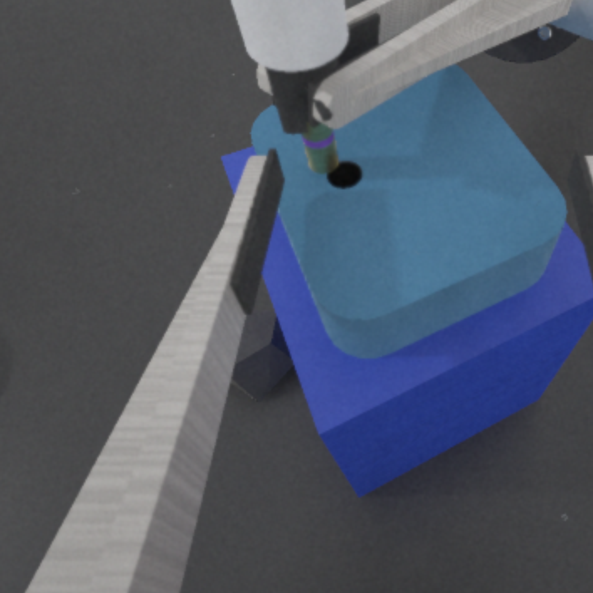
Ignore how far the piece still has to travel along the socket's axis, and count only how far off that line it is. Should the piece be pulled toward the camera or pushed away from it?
pulled

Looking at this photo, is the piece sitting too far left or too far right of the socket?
It's sitting too far left.
